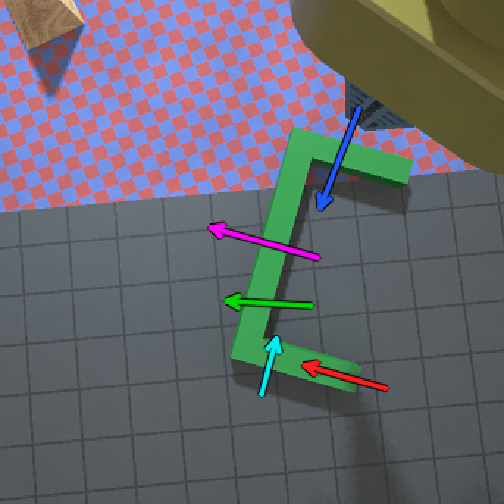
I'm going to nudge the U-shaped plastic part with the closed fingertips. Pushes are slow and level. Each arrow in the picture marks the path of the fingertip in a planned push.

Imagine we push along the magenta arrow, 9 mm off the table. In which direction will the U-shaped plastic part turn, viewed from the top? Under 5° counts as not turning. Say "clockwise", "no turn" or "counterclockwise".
no turn
